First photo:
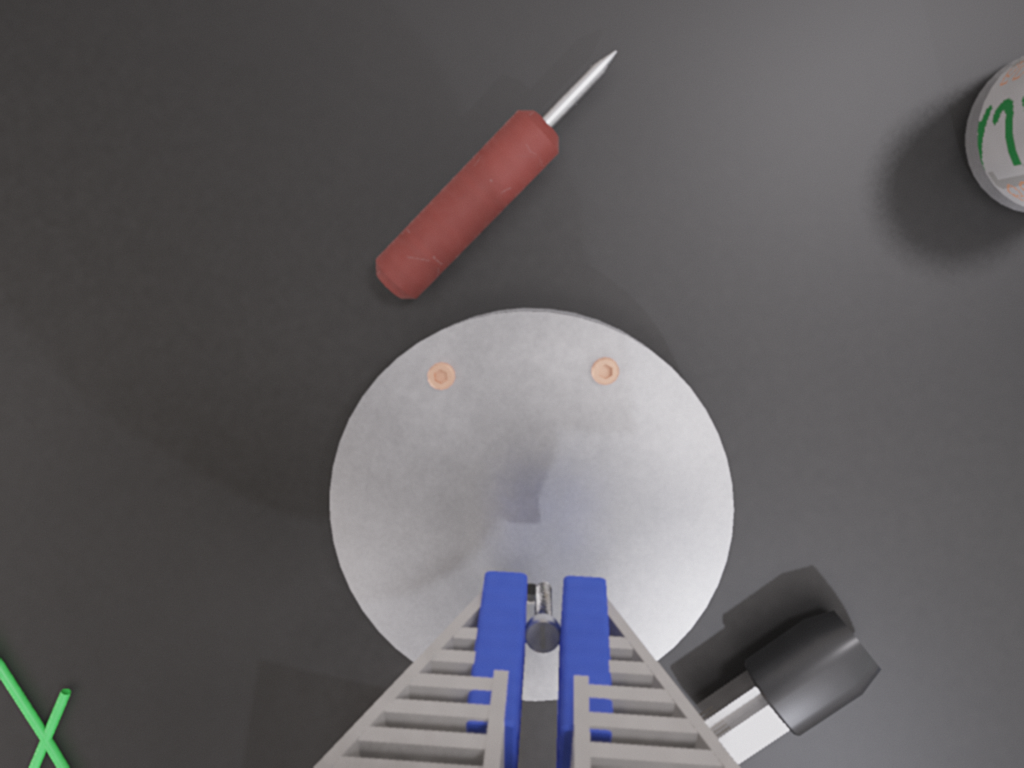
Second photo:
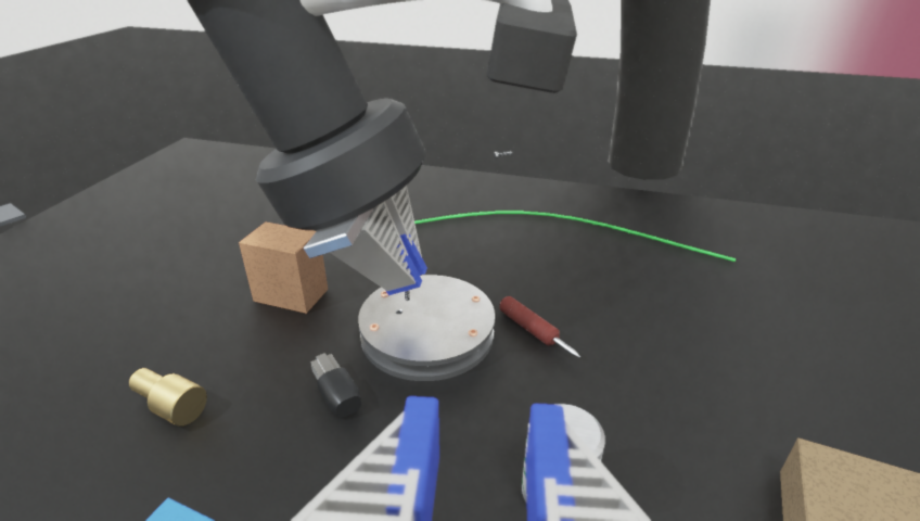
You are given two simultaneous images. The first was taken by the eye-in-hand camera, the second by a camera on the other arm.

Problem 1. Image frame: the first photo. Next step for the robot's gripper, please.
Shift the gripped part 2.4 mm to the left and 6.2 mm away from the viewer. Then guide it straight in.

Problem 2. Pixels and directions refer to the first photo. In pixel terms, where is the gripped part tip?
[543, 589]

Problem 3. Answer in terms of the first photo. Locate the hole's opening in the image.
[530, 593]

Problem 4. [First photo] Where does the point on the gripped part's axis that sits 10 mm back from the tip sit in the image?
[543, 614]

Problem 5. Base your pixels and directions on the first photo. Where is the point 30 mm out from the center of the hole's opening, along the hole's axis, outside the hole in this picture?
[523, 674]

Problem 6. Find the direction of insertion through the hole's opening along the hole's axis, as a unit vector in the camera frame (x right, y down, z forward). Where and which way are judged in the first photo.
[0.06, -0.15, 0.99]

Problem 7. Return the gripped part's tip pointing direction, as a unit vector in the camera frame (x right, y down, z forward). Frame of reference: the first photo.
[0.05, -0.15, 0.99]

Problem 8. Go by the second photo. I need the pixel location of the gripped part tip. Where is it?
[407, 299]

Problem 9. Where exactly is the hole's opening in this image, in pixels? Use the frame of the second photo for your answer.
[399, 312]

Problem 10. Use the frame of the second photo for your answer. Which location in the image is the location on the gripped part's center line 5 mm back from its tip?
[407, 292]

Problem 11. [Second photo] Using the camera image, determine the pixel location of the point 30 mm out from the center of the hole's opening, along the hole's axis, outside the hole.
[396, 269]

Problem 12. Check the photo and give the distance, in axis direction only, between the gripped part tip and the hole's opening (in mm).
11.7 mm

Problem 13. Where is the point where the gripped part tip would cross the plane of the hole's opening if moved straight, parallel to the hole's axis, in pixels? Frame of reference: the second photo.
[408, 315]

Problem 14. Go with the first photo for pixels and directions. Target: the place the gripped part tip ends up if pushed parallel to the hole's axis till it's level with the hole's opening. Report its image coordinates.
[545, 564]
